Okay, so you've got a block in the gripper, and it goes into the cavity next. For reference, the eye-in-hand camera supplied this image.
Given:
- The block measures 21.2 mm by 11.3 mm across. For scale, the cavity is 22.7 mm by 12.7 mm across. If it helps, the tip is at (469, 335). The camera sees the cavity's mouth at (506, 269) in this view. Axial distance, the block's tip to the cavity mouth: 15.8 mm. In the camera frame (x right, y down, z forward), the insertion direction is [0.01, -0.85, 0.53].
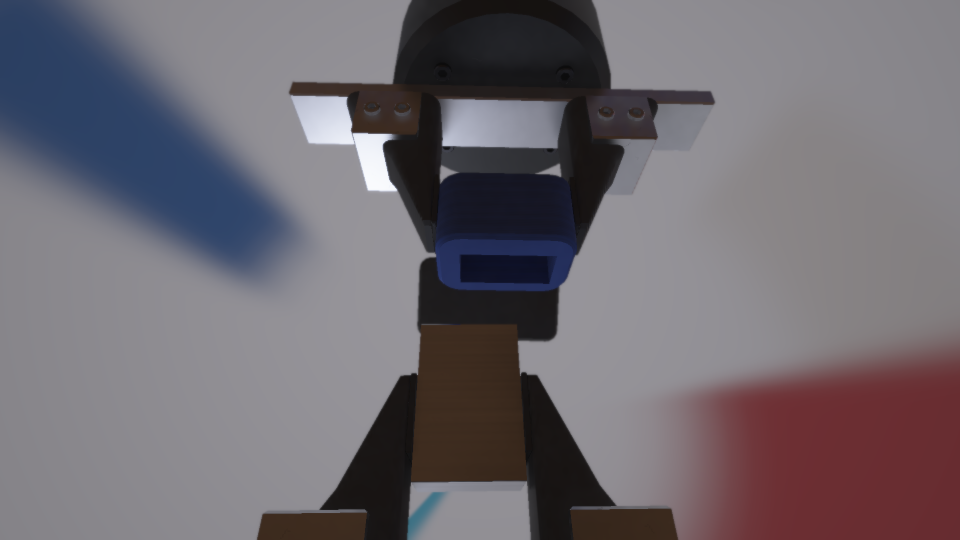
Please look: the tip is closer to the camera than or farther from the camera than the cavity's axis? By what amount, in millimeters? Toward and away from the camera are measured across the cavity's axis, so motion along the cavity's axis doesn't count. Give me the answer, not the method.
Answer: Farther, 3 mm
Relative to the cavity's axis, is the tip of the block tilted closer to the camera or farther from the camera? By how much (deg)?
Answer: Farther, 2°
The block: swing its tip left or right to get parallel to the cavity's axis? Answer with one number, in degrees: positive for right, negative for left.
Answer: +1
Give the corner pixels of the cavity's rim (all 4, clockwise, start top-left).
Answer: (459, 254), (557, 256), (549, 283), (460, 282)
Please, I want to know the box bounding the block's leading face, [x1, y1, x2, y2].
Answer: [421, 323, 516, 345]
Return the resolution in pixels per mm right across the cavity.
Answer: 4.1
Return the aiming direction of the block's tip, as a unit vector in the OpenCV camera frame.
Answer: [-0.01, -0.83, 0.56]
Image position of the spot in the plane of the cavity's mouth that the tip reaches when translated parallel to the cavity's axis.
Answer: (470, 277)
